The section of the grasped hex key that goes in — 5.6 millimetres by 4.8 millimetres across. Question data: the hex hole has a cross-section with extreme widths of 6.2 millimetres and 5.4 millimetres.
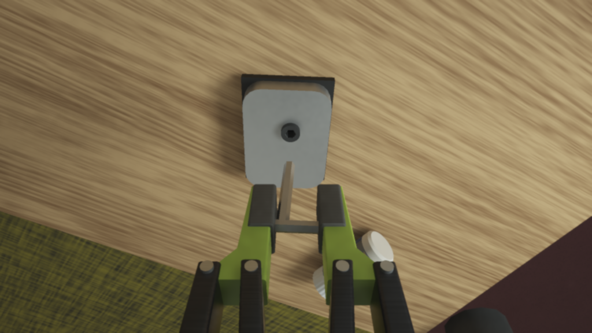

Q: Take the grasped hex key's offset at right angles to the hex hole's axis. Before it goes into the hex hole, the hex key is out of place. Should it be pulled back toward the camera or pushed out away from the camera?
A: Pushed out

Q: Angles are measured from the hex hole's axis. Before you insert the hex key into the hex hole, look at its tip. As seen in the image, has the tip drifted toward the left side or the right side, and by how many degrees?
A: The right side, 3 degrees

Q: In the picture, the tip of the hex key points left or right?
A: right

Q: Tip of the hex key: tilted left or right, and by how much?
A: Right by 3°
